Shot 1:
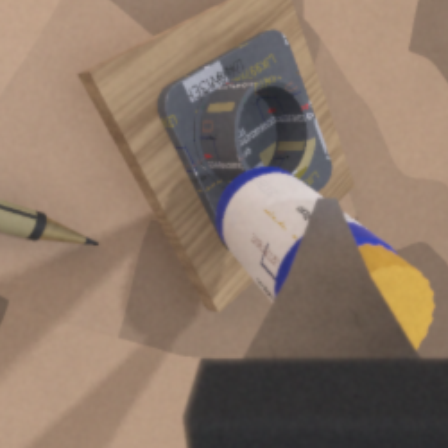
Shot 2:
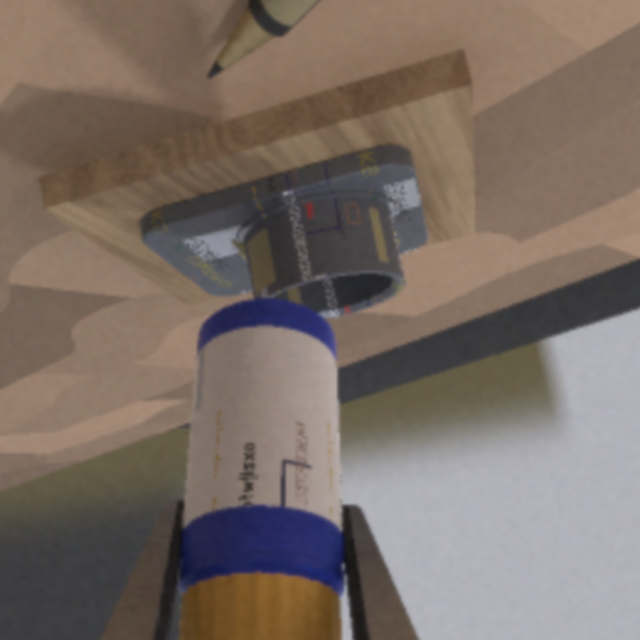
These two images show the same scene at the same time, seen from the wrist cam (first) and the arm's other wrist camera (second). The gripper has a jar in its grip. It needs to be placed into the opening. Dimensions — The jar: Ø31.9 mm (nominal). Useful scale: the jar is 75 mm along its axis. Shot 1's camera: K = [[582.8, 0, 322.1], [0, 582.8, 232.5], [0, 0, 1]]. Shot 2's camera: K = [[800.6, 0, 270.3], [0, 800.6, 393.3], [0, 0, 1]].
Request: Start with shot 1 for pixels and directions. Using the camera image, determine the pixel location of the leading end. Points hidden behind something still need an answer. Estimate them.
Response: (260, 210)

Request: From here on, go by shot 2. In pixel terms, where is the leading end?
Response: (266, 336)

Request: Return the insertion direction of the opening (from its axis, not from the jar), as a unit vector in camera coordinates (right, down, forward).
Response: [-0.17, -0.97, 0.18]

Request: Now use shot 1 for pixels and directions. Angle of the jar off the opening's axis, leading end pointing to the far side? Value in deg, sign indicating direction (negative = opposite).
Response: 19

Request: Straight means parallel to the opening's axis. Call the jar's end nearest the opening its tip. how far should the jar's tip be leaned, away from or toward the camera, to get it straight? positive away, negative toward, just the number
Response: -19°

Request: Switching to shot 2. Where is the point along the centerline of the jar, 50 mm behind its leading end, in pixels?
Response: (262, 536)

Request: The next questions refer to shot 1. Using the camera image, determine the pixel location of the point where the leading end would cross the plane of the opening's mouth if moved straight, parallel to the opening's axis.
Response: (232, 207)

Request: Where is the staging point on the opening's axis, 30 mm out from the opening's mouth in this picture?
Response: (339, 132)

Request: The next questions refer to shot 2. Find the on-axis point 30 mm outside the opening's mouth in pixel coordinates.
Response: (351, 406)

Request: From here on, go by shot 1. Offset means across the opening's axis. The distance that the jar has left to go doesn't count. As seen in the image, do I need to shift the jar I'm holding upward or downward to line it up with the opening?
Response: upward

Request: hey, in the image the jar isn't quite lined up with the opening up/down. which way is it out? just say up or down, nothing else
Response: down

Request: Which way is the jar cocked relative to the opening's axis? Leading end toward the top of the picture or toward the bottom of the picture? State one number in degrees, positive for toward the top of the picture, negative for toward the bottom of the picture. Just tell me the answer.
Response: 16

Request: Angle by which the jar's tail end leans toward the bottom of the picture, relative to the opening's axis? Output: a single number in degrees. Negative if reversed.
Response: 16

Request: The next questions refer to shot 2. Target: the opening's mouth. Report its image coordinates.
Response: (330, 298)

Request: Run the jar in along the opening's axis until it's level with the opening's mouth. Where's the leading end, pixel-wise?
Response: (256, 278)

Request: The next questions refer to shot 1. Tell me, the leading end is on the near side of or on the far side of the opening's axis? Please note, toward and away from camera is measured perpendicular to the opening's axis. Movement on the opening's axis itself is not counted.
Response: Near side

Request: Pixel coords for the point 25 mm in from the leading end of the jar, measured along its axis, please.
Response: (290, 240)

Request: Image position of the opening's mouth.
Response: (277, 133)

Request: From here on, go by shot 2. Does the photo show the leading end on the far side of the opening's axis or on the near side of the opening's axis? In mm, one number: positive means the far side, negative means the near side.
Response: -29

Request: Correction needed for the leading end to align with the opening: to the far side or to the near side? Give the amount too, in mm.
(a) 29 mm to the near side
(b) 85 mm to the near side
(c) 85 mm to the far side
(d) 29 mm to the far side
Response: d
